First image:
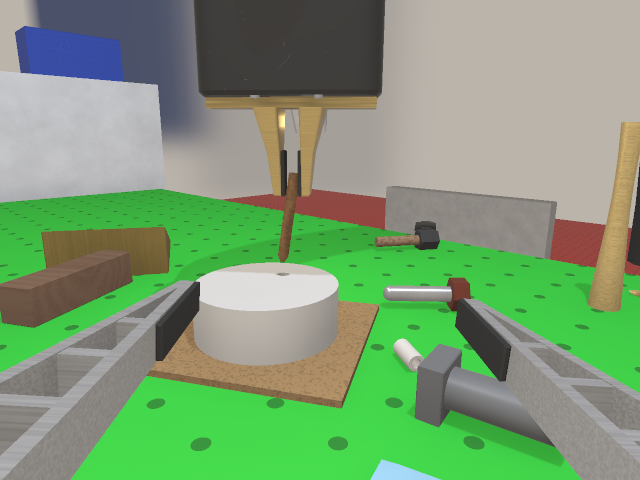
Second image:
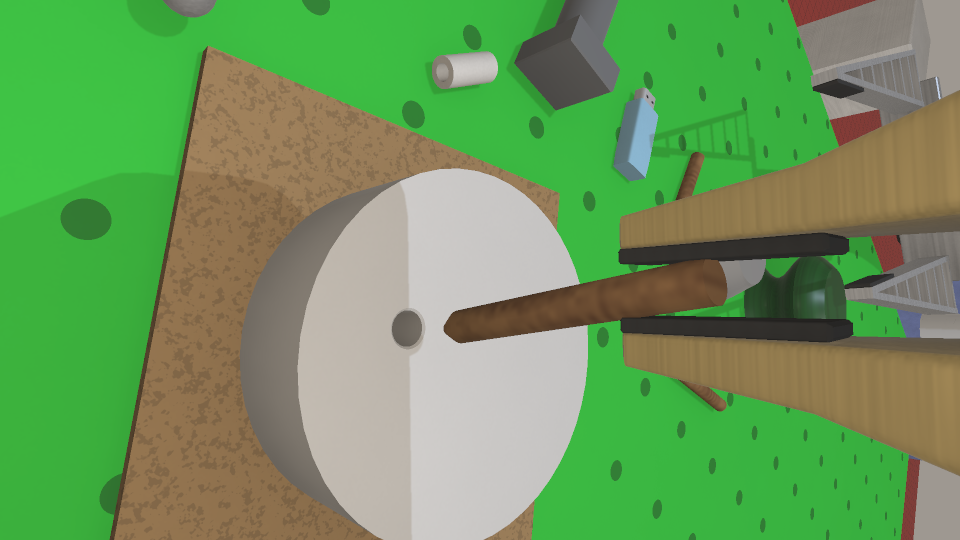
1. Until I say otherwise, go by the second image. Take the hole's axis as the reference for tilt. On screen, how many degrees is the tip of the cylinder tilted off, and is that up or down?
8°, down
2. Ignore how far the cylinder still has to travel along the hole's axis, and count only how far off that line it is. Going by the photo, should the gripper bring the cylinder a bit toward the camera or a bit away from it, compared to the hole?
A bit toward the camera, 3.4 mm.
